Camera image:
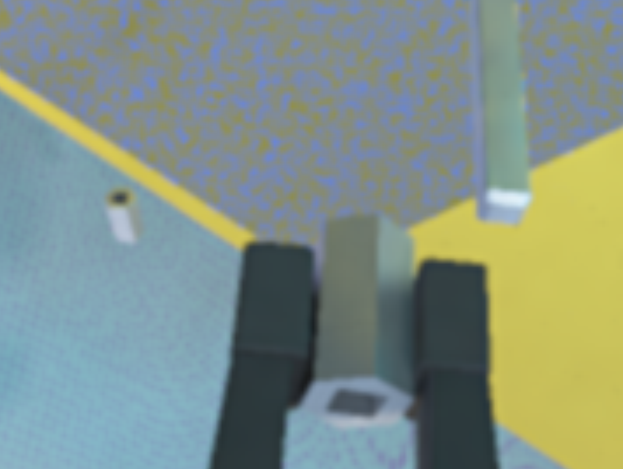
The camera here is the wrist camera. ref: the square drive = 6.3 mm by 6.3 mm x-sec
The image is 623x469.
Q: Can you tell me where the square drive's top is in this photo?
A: (504, 213)
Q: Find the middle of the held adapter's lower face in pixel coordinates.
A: (363, 242)
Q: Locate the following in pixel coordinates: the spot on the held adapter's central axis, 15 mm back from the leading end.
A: (359, 334)
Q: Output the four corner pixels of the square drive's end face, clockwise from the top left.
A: (489, 199), (527, 203), (518, 227), (481, 223)
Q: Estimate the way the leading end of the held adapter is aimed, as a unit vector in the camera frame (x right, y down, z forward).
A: [0.00, -0.82, 0.58]
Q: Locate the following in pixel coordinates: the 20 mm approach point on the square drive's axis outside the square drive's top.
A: (511, 341)
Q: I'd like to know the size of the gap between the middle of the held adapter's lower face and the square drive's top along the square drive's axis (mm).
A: 0.1
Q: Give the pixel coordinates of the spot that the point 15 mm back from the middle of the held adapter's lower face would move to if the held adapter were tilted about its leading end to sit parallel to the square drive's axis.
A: (359, 334)
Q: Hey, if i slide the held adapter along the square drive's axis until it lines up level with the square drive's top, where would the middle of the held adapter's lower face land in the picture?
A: (363, 241)
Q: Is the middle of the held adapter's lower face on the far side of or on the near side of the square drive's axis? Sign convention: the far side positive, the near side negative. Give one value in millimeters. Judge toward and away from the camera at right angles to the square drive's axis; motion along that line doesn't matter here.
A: 6.2
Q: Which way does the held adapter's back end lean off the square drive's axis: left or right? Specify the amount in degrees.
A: 0.0 degrees
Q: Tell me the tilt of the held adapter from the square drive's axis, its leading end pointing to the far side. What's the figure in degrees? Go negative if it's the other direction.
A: 0.0
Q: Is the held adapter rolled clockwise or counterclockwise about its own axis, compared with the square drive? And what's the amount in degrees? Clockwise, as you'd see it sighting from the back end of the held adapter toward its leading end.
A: 9.9 degrees clockwise
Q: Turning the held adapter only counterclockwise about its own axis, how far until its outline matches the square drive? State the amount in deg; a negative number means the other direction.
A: 9.9
